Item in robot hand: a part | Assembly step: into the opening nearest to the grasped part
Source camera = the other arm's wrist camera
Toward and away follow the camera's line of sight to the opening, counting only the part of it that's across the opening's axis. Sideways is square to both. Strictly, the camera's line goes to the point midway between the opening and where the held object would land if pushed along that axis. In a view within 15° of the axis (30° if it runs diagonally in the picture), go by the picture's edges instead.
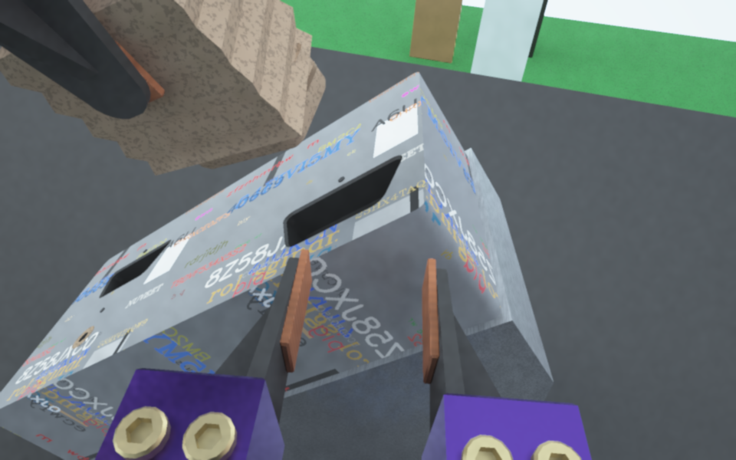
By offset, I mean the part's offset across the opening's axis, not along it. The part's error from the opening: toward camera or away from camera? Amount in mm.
Away from camera, 2.0 mm.

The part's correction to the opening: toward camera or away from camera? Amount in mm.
Toward camera, 2.0 mm.

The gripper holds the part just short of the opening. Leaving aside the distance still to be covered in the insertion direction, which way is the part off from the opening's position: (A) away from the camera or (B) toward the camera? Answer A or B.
A

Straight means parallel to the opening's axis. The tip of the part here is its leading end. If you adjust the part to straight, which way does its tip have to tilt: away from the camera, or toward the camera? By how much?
Toward the camera, 27 degrees

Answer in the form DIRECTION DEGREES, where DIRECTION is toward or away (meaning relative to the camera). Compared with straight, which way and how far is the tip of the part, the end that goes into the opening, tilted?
away 27

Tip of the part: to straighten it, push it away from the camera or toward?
Toward

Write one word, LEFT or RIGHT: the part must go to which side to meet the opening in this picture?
RIGHT

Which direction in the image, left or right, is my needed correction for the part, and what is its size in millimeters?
Right, 3.1 mm

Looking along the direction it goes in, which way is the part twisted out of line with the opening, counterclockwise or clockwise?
It's twisted 11° clockwise out of line.
